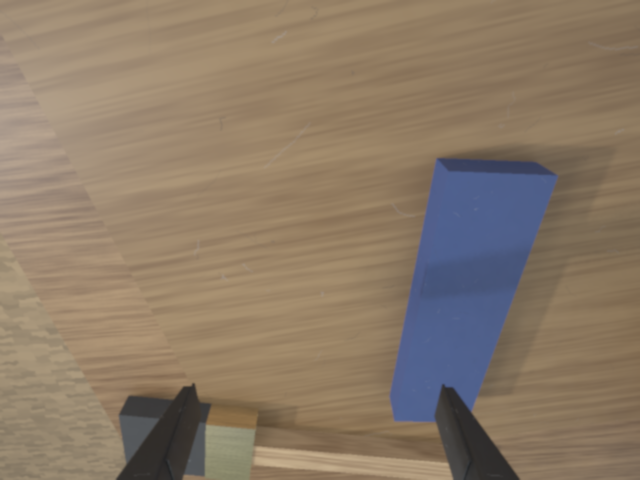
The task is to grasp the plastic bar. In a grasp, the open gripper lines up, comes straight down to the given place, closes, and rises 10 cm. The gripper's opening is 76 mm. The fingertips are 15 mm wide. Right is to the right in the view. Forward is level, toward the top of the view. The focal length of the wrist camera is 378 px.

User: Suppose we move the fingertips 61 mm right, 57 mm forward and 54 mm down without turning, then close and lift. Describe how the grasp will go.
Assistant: It's held firmly, and lifts cleanly.
